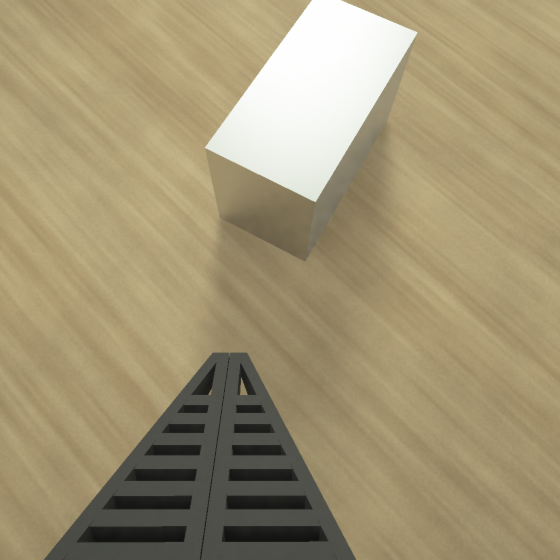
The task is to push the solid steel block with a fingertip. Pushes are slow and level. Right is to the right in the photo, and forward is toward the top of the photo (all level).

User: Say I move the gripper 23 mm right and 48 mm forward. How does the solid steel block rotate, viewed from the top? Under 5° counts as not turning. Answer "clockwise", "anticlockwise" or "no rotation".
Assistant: anticlockwise

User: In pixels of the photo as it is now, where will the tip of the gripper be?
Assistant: (319, 188)

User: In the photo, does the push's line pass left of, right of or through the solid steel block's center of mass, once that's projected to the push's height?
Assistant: Right of it
